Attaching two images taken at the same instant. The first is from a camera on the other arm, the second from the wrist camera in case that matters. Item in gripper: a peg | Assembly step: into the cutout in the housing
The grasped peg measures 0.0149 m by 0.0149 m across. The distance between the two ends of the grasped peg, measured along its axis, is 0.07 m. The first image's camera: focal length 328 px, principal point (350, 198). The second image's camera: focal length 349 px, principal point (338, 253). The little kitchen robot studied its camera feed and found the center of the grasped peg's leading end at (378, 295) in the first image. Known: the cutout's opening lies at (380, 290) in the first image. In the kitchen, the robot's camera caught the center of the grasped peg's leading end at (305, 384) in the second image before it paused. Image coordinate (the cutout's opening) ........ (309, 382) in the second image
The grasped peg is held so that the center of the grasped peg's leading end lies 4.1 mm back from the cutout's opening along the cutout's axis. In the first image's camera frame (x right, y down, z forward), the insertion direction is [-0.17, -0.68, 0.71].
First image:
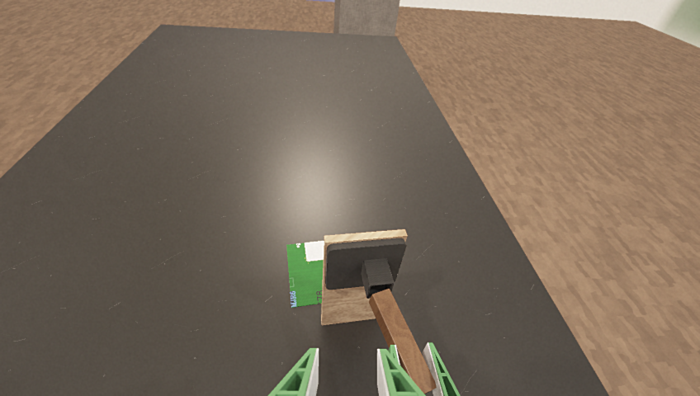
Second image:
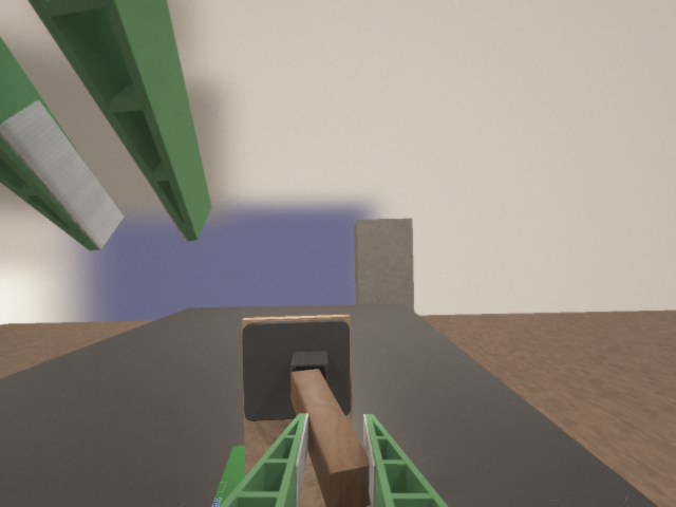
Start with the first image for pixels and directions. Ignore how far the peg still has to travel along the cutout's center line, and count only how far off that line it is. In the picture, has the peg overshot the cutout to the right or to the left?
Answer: It has overshot to the left.

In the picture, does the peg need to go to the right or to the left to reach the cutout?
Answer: It needs to go to the right.

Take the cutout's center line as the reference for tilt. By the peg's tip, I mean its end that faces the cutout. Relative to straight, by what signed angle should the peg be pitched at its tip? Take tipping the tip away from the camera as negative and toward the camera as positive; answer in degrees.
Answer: -11°

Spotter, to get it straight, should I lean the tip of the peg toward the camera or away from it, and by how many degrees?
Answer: Away from the camera, 11°

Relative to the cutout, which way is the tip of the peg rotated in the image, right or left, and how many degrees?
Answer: Left, 11 degrees

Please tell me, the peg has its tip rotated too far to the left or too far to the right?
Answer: Too far to the left.

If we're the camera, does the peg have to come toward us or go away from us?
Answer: away from us
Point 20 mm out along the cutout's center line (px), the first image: (386, 315)
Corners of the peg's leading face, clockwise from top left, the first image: (372, 294), (389, 288), (385, 296), (368, 302)
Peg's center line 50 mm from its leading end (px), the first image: (410, 362)
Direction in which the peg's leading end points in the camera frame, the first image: [-0.38, -0.75, 0.55]
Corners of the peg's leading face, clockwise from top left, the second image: (291, 371), (319, 368), (318, 395), (290, 399)
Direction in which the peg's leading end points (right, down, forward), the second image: [-0.30, -0.14, 0.94]
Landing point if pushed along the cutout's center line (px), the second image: (305, 381)
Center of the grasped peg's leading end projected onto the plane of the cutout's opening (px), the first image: (377, 290)

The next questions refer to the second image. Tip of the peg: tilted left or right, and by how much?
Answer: Left by 14°
